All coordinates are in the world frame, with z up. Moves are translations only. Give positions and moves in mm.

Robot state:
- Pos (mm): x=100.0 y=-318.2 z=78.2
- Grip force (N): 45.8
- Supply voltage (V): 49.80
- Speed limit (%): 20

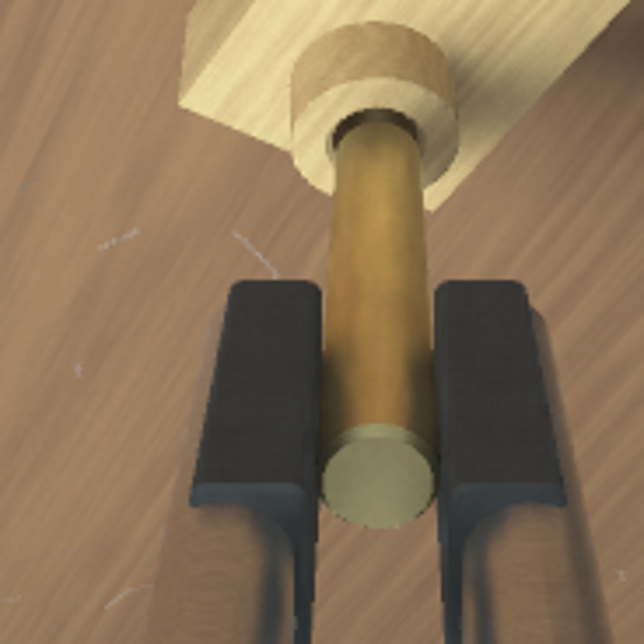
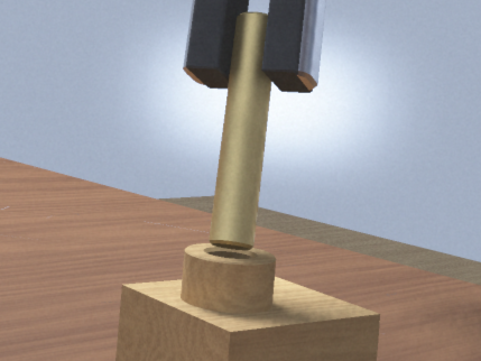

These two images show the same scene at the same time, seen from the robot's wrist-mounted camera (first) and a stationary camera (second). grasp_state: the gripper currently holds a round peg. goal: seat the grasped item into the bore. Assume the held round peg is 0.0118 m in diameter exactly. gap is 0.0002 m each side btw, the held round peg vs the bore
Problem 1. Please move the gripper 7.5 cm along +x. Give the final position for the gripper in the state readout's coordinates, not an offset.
x=175.0 y=-318.2 z=78.2
